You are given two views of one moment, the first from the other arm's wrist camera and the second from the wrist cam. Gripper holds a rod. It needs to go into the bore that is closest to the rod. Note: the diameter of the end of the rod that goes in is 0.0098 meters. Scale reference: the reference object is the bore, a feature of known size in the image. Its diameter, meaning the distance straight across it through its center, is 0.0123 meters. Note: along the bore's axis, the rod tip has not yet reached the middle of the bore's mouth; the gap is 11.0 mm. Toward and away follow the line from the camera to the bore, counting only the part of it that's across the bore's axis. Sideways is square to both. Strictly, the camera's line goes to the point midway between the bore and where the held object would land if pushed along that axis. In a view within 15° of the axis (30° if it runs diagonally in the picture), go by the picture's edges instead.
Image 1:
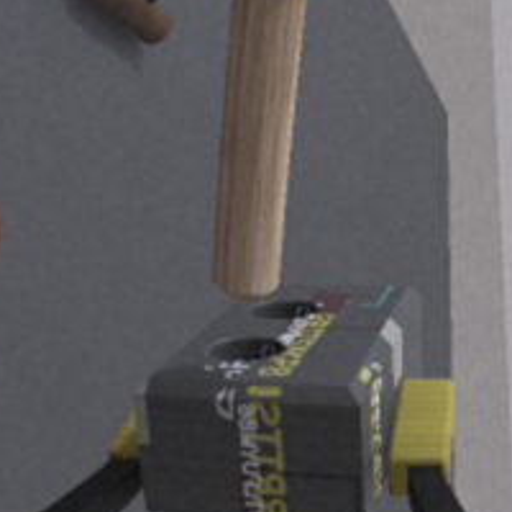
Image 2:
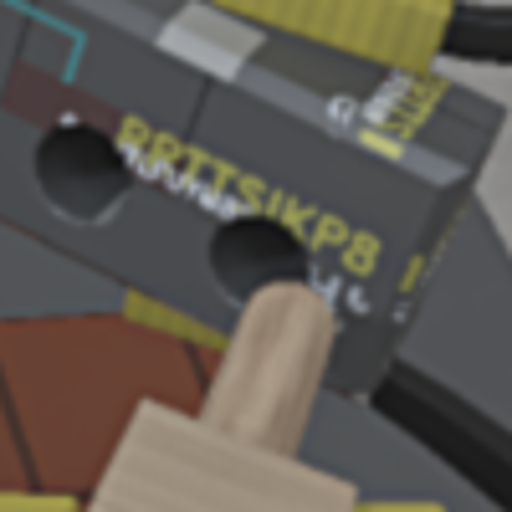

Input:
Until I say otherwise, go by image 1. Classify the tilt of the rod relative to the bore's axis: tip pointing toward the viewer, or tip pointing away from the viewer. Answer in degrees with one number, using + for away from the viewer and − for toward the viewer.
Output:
10.3
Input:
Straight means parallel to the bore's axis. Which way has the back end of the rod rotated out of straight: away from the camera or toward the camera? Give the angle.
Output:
Toward the camera, 10.3°
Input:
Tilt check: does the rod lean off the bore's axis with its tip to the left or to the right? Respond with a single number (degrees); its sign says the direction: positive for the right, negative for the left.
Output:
-6.0
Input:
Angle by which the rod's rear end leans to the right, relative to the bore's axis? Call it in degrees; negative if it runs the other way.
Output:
6.0
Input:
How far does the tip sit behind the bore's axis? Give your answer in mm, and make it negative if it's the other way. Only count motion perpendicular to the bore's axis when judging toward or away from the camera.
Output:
-8
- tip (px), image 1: [244, 291]
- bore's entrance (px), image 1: [246, 348]
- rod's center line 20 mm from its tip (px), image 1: [254, 159]
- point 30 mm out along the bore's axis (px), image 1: [238, 154]
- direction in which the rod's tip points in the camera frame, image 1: [-0.15, 0.94, 0.30]
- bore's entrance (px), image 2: [259, 264]
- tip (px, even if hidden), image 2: [291, 320]
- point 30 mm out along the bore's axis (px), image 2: [160, 391]
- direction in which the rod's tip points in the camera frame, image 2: [-0.01, -0.30, 0.95]
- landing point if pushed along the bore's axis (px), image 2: [322, 275]
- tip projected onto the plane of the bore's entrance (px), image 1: [248, 363]
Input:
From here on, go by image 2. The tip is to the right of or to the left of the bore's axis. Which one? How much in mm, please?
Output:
right, 6 mm
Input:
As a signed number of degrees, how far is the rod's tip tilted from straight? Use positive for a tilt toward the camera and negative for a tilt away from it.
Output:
-10.4°
